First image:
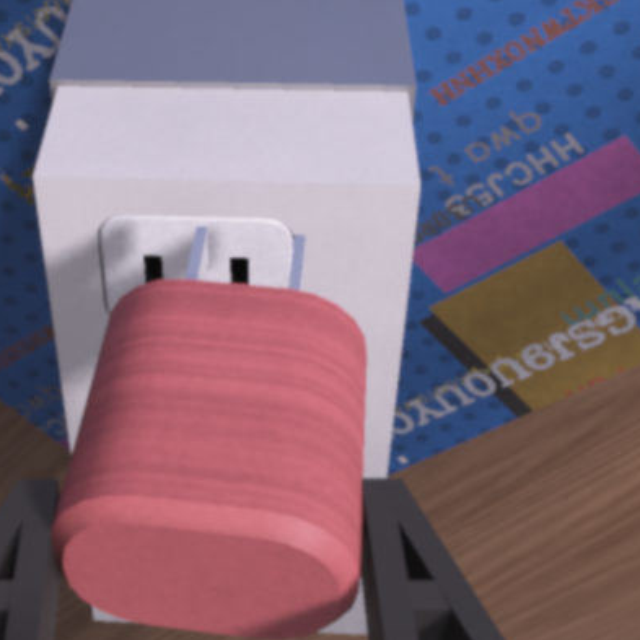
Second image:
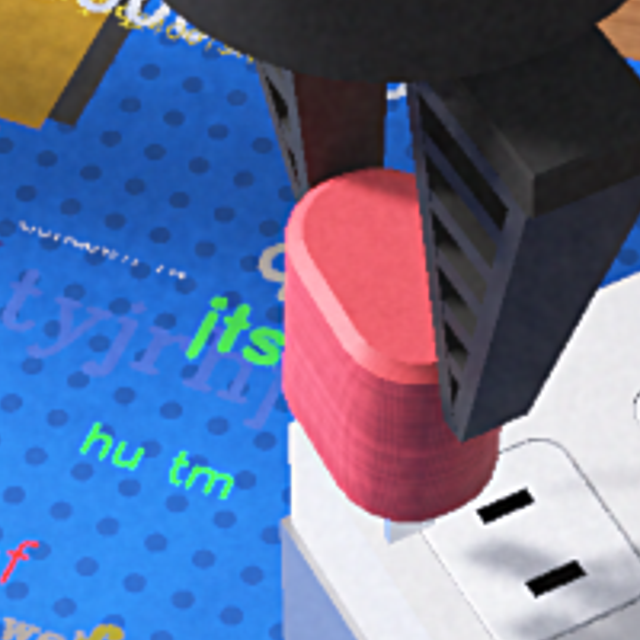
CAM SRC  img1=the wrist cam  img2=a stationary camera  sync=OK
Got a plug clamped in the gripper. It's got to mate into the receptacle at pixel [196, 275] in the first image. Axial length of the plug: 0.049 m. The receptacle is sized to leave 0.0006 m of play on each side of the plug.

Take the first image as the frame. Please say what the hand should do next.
Swing the plug's rear end 4° to the right, pivoting on its tip. Shift the plug 7.2 mm to the left and 17.0 mm away from the viewer. Then guide it straight in.
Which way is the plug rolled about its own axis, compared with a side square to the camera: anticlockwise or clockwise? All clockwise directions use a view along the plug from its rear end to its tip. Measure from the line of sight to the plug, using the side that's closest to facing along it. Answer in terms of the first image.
Anticlockwise
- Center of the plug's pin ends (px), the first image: [250, 246]
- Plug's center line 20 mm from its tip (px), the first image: [233, 360]
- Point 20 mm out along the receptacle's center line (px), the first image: [187, 379]
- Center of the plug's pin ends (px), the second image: [385, 493]
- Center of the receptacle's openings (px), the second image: [530, 542]
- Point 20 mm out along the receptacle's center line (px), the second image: [535, 448]
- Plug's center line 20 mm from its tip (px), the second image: [390, 405]
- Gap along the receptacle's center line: 11.5 mm
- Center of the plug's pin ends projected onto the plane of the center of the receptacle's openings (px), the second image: [384, 545]
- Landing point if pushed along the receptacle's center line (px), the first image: [252, 190]
